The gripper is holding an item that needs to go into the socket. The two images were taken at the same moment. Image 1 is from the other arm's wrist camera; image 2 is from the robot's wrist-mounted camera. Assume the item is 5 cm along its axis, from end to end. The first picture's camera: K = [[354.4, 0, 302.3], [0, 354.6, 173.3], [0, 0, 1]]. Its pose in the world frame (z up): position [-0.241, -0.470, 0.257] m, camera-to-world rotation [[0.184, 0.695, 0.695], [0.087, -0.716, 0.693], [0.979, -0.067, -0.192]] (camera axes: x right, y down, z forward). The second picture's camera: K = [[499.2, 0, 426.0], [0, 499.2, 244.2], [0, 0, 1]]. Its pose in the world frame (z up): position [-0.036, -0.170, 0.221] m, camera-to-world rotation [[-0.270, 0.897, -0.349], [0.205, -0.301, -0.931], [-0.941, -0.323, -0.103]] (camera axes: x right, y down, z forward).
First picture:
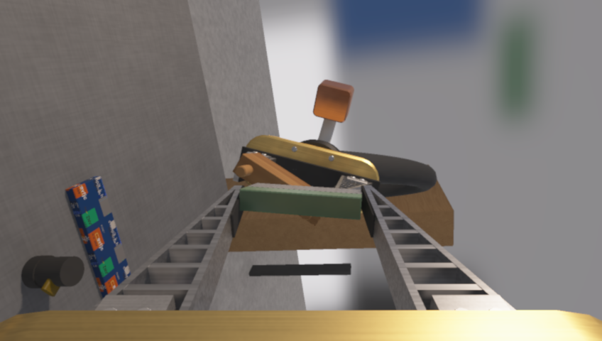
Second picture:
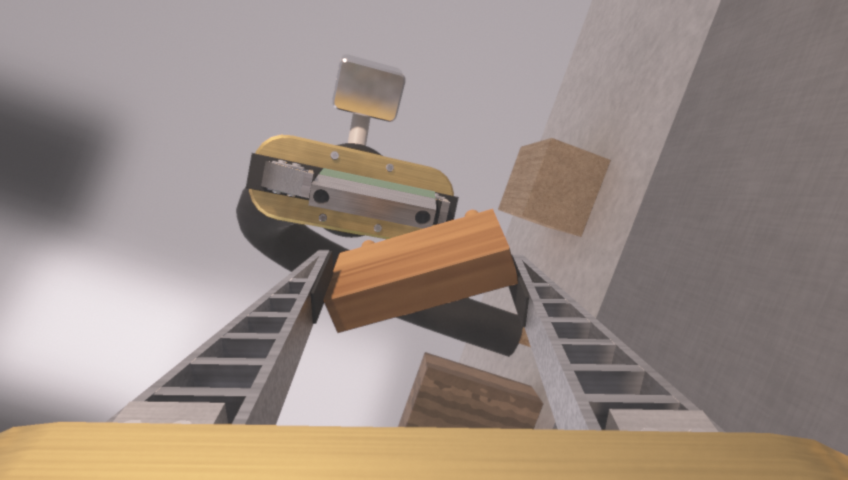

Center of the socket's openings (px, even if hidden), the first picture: (307, 195)
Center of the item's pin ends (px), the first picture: (272, 193)
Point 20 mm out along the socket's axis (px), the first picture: (312, 190)
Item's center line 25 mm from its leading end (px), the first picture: (282, 187)
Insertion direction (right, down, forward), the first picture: [-0.16, 0.07, -0.98]
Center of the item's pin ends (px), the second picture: (420, 231)
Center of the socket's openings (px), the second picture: (372, 207)
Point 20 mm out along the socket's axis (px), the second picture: (367, 224)
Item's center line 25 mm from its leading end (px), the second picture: (420, 257)
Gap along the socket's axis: 12.1 mm
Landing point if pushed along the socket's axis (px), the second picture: (420, 221)
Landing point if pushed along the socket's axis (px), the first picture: (266, 196)
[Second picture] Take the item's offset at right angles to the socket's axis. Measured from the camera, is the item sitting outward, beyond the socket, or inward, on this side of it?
Outward
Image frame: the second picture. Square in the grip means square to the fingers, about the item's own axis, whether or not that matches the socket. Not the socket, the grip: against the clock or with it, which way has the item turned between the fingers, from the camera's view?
against
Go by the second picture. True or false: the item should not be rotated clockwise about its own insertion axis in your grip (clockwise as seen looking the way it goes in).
False
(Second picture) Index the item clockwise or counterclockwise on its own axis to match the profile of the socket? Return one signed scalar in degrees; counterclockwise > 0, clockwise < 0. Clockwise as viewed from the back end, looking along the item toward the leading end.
-29
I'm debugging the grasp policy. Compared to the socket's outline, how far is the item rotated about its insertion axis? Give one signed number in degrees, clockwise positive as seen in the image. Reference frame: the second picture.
-29°
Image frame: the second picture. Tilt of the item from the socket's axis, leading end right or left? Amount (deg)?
1 degree left
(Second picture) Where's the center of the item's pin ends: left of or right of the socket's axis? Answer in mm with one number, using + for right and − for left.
20.2
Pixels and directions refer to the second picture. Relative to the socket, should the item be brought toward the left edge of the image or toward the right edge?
It should be brought toward the left edge.
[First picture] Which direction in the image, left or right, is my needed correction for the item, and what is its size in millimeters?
Right, 20.3 mm
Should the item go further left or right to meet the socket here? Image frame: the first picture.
right
